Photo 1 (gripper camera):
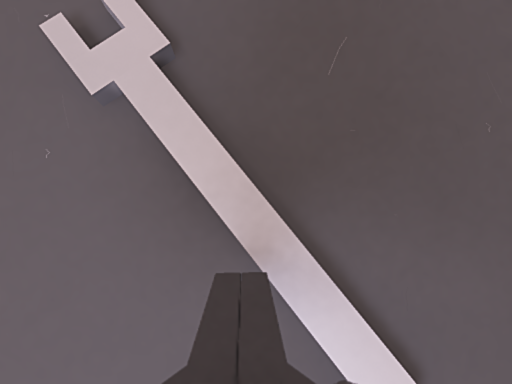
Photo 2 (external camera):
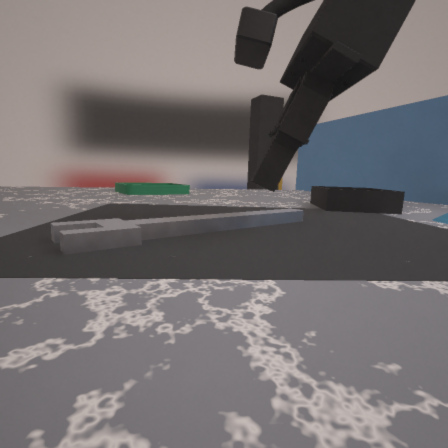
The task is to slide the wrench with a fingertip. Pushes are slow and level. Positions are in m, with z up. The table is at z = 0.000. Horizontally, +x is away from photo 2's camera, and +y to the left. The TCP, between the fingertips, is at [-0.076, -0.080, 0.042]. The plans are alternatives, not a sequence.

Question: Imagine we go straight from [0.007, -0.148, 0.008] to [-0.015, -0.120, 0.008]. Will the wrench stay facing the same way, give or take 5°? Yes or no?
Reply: Yes

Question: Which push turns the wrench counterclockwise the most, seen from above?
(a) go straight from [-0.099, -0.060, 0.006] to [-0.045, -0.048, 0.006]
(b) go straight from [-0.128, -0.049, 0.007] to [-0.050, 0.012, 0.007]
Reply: (a)

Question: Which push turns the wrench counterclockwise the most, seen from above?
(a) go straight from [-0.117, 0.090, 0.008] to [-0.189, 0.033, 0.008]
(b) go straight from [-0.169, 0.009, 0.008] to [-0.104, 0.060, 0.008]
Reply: (a)
